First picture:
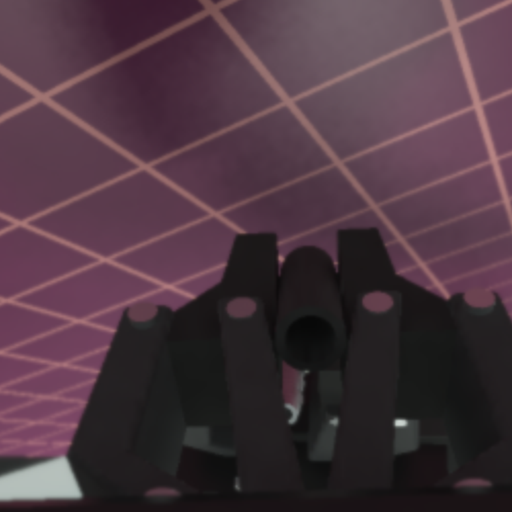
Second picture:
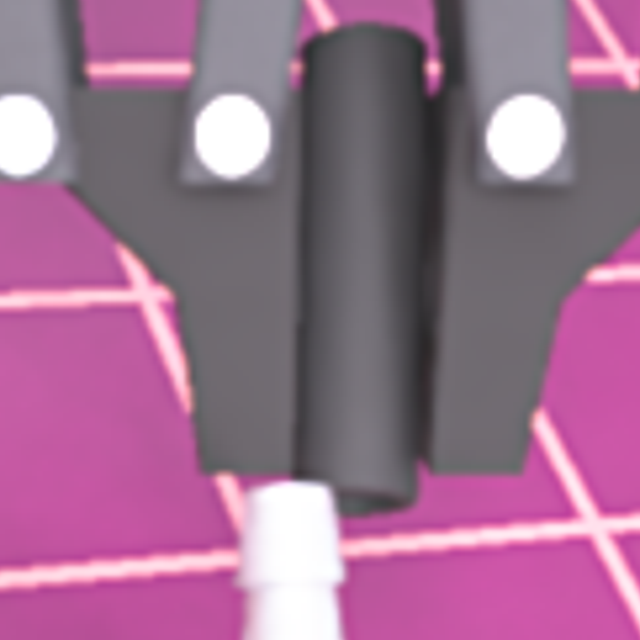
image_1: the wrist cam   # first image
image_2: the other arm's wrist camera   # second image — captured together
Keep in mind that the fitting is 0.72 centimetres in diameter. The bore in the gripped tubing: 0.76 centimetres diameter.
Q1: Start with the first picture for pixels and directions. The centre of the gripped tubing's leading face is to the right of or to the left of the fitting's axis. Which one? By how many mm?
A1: 1.5 mm right

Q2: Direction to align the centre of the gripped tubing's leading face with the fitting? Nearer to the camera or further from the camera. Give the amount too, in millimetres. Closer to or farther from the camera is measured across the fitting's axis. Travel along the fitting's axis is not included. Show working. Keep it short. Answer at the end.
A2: The first picture: leading end at (308, 272), fitting at (284, 414)
The second picture: leading end at (354, 504), fitting at (287, 489)
Let g be the gap along the axis, d the offset away from the first picture's camera, and s the offset to the right in the first picture
s ≈ 1.5 mm
In the first picture it looks -27.0 mm out along the axis: 0.58 g + 0.81 d - 0.01 s = -27.0
In the second picture it looks -1.4 mm out along the axis: 1.0 g + 0.07 d + 0.01 s = -1.4
Solving: g = 1.0 mm, d = -34.0 mm
Final answer: 34.0 mm further

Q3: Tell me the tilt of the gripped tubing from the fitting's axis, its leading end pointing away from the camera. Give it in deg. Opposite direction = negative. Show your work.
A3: If it were straight, the gripped tubing would be seen about 25° from end-on
It's seen about 16° from end-on
Its back end leans 25 - 16 = 9° nearer to the camera, so its leading end points further from the camera
Final answer: +9

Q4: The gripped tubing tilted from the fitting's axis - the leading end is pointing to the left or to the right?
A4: Left
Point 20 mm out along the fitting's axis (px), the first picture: (277, 474)
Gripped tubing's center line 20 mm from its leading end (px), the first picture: (309, 306)
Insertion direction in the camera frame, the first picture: [0.08, -0.55, 0.83]
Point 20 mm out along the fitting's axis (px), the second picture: (275, 157)
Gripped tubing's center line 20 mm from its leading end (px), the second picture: (359, 249)
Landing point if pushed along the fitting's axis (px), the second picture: (354, 516)
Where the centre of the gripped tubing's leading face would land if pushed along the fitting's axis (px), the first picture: (308, 270)
